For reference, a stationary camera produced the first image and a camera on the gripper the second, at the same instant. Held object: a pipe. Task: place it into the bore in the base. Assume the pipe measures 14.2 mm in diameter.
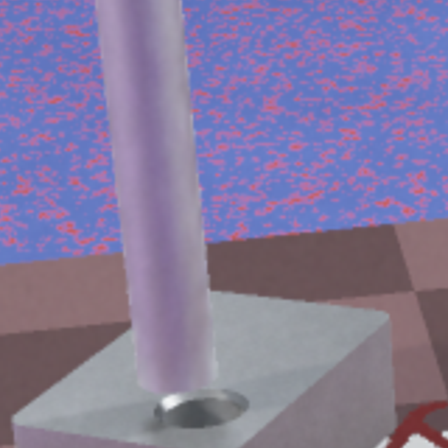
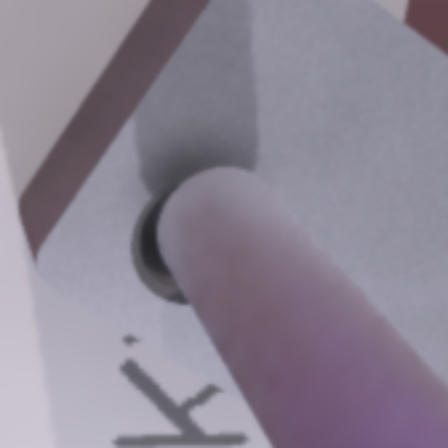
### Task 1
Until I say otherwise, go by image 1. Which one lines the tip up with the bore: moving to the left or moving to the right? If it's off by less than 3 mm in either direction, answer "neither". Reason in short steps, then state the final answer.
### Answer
Tip at (177, 377), bore at (201, 408)
Gap along the axis ≈ 6.2 mm
Pushed straight in, it lands at (181, 409)
Its miss has a component of 20.6 px to the left
Scale that way ≈ 5.6 px/mm
Offset = 20.6 / 5.6 = 3.7 mm
Answer: right
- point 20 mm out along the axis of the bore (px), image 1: (191, 303)
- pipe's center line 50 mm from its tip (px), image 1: (148, 102)
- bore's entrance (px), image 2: (199, 240)
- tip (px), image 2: (217, 226)
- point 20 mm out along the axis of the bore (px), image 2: (238, 298)
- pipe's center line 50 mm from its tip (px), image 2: (349, 410)
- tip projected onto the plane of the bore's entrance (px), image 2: (205, 210)
